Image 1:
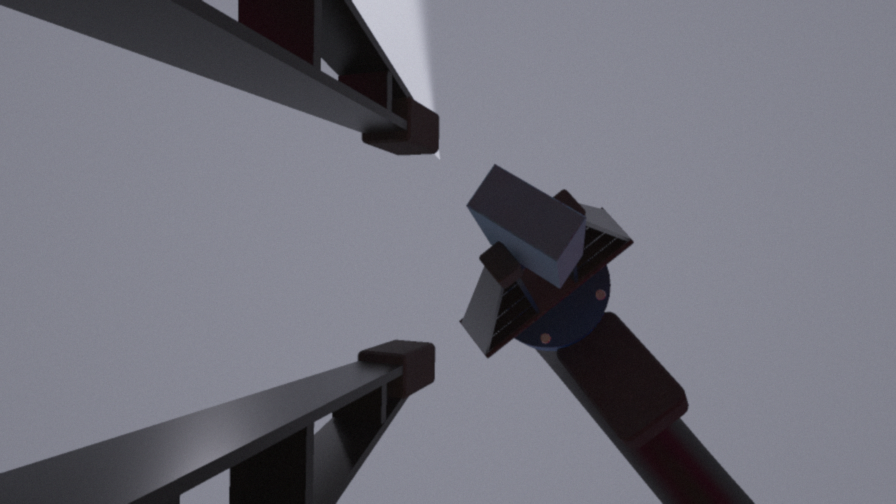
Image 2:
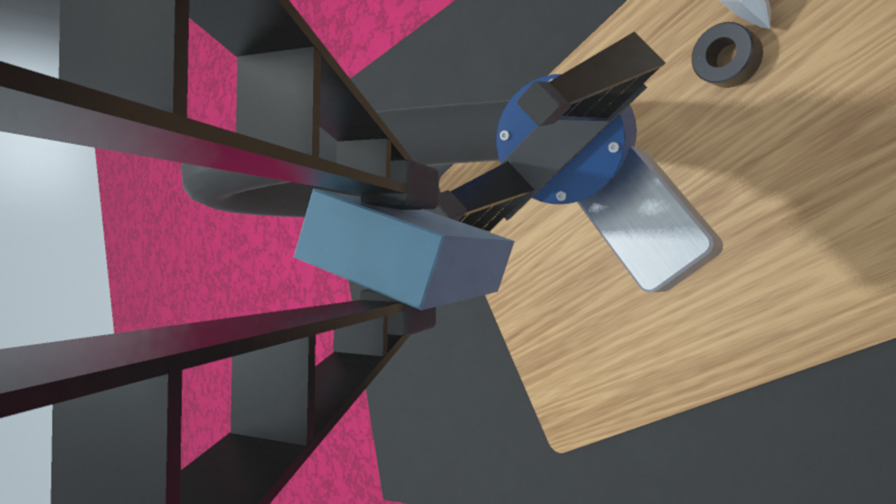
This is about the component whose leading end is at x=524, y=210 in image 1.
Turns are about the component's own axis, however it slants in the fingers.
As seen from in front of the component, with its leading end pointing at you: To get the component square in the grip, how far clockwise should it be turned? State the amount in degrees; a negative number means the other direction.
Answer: 17.8
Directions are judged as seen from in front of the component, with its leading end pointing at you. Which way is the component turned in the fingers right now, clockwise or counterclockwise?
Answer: Counterclockwise
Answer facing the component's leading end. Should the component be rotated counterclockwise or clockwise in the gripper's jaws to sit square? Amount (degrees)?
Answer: 17.8 degrees clockwise
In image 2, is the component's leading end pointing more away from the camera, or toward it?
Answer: Away
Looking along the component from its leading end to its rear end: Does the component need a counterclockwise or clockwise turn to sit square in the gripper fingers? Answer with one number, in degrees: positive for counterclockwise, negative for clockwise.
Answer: -17.8
